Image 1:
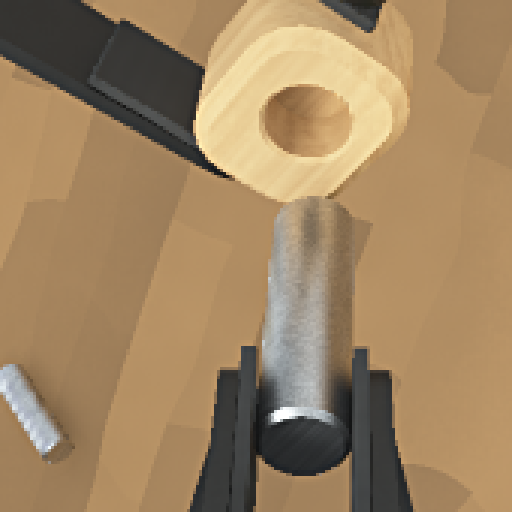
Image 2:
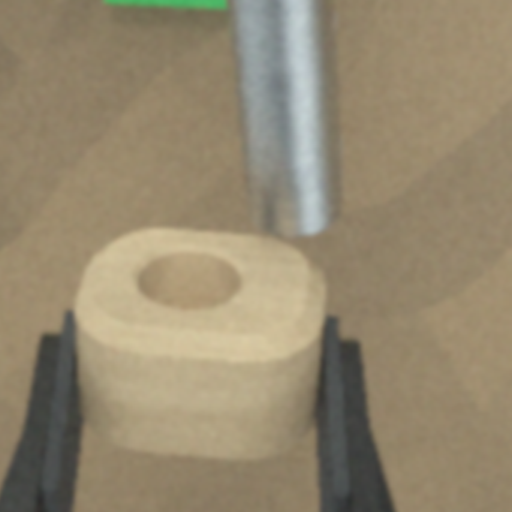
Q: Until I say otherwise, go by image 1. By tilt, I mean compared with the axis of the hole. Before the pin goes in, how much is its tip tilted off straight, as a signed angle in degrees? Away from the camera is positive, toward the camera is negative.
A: +7.0°

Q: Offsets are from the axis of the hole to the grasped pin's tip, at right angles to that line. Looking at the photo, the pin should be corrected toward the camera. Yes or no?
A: Yes

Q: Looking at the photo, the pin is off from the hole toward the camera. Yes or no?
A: No

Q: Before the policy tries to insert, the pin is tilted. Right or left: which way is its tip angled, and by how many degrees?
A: Left, 2.1 degrees

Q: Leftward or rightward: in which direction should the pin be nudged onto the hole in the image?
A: Leftward

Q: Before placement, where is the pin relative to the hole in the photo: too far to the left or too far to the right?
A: It's too far to the right.

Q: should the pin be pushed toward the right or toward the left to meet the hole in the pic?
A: toward the left
